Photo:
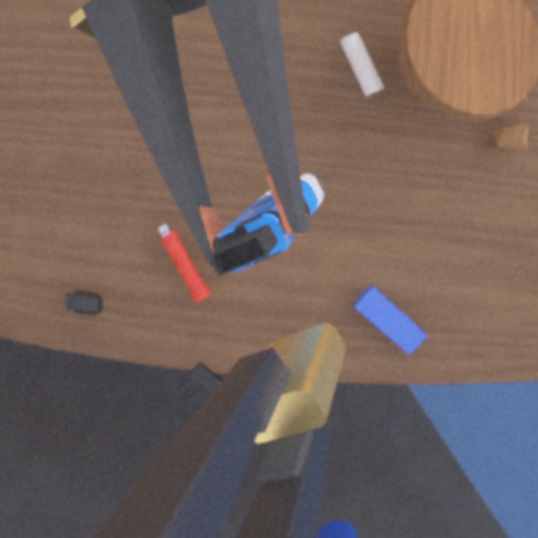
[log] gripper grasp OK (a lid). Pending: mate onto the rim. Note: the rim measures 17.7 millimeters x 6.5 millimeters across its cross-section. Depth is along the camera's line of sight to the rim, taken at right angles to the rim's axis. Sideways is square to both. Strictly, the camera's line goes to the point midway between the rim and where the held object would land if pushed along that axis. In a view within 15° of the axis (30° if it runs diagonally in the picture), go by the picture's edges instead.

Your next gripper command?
Move the lid 29.4 mm left and 12.5 mm toward the camera. Then guide it straight on.
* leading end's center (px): x=305, y=348
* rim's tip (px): x=237, y=256
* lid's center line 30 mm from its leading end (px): x=278, y=414
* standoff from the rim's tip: 2.4 mm
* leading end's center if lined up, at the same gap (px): x=234, y=259
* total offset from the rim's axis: 32.0 mm
